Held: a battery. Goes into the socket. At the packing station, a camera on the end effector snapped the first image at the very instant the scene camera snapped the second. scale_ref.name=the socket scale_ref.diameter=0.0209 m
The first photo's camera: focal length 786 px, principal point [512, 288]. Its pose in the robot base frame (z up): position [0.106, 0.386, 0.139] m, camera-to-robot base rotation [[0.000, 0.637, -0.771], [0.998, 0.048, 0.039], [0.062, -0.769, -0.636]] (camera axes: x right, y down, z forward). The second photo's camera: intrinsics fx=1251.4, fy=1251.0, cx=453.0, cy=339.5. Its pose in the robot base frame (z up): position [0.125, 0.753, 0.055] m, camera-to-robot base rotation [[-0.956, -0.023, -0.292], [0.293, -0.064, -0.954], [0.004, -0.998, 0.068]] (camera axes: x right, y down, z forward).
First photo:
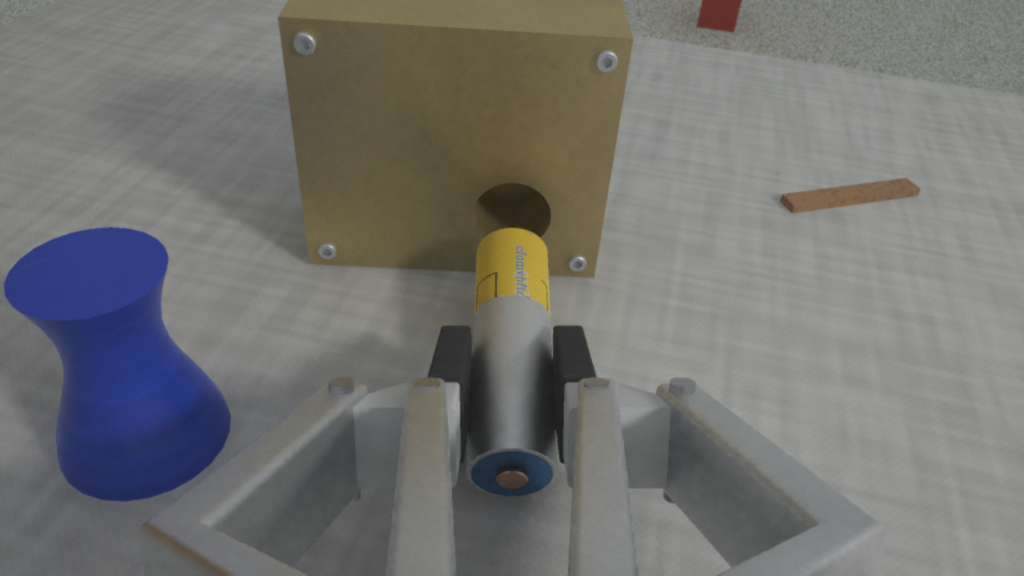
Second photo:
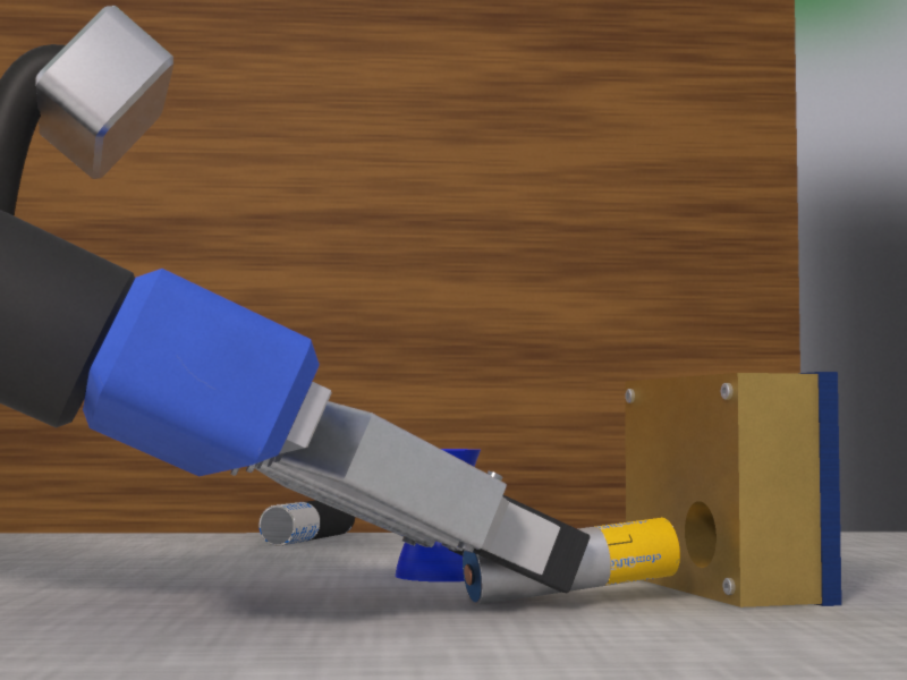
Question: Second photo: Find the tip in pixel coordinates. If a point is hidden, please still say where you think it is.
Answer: [666, 546]

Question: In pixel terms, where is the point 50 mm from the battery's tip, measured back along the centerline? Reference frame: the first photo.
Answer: [511, 413]

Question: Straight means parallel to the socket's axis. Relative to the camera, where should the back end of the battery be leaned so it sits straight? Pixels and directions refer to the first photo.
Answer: Toward the camera

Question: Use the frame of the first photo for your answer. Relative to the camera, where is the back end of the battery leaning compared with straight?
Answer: Away from the camera

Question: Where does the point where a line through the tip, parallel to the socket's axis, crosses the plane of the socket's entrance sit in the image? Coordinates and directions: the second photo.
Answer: [700, 545]

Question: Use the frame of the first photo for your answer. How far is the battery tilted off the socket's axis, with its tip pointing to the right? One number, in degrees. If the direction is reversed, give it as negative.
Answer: 0

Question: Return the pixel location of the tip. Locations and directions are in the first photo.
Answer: [512, 253]

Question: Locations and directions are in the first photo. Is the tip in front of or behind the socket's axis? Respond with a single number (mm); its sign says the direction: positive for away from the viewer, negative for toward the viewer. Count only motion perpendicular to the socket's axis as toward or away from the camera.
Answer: 3.5

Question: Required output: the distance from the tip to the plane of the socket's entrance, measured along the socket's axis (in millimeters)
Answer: 11.8 mm

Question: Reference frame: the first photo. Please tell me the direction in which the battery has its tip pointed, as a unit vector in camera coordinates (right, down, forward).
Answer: [0.00, -0.71, 0.70]

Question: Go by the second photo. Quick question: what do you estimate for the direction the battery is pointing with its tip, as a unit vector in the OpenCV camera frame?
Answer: [0.95, -0.08, 0.30]

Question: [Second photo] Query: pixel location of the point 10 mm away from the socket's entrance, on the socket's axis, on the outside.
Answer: [671, 535]

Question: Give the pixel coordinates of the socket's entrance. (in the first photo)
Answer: [511, 216]

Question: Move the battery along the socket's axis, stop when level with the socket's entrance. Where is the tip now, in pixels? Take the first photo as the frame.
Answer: [512, 227]

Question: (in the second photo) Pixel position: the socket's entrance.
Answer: [700, 534]

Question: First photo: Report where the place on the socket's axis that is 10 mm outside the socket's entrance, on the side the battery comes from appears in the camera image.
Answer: [511, 238]

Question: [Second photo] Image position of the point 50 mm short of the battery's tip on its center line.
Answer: [518, 567]

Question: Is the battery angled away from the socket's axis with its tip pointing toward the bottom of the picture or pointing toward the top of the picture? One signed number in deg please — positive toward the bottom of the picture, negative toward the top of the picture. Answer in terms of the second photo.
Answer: -6
